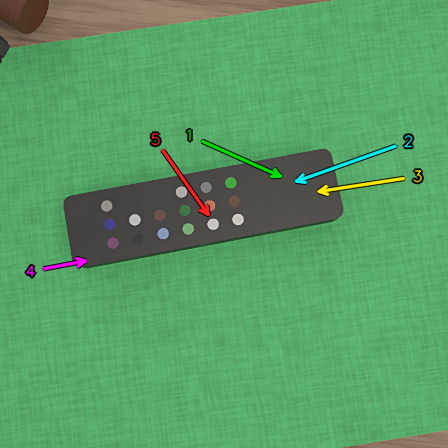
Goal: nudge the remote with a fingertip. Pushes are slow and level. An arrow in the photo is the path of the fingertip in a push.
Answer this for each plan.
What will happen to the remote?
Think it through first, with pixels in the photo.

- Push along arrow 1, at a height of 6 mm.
Center of mass: (203, 209)
Path: (202, 141) to (280, 176)
Looking along the push, its line passes 41 mm left of the center of mass.
Pushing on the left turns it clockwise.
Answer: It slides, and turns clockwise by about 10° (seen from above).
